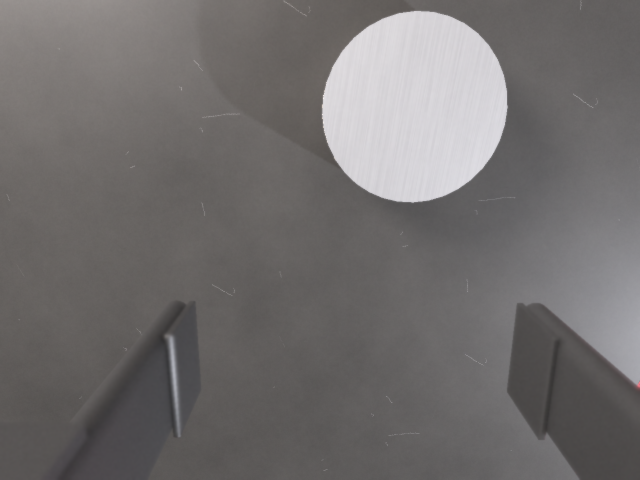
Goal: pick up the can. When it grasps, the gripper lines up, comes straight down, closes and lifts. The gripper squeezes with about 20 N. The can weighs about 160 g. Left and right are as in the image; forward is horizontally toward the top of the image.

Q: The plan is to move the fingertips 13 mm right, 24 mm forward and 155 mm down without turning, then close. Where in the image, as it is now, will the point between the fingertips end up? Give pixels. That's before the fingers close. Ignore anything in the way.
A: [362, 167]

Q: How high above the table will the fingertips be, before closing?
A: 10 mm

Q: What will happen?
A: A finger hits the can on the way in.

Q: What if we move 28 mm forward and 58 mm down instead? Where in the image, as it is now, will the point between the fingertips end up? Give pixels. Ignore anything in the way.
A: [345, 187]
